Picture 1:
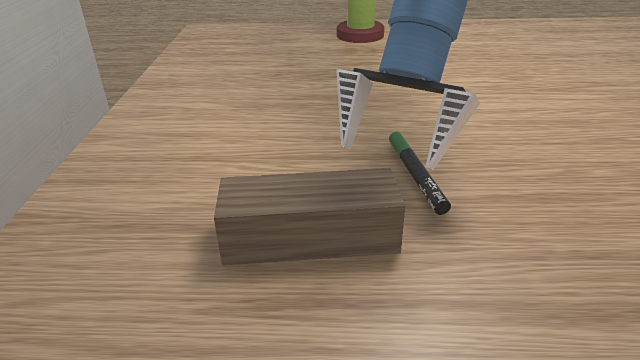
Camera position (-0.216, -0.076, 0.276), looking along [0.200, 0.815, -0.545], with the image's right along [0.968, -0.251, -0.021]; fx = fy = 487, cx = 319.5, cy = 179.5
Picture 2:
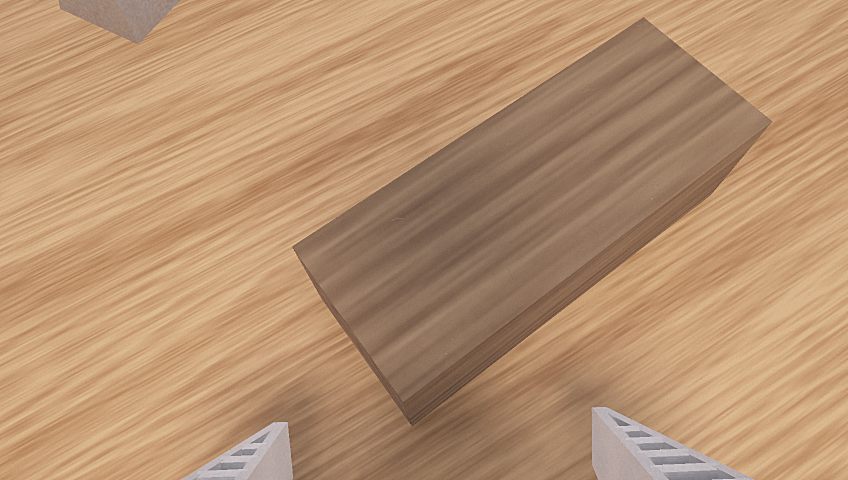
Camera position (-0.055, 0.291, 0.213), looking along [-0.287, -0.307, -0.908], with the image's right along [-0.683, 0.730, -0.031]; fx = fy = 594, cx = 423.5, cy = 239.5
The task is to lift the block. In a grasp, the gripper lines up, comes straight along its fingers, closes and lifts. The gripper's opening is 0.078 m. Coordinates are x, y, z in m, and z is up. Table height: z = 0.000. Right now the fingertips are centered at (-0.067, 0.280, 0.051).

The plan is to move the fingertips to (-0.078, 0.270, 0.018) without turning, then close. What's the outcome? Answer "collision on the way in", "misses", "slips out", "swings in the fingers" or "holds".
slips out

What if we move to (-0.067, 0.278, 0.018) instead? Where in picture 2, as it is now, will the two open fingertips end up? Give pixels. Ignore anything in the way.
(312, 457) and (563, 445)

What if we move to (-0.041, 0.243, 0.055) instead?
(122, 423) and (421, 409)

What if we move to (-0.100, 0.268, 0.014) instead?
(367, 360) and (599, 349)

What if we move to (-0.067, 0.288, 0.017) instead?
(334, 478) and (588, 467)
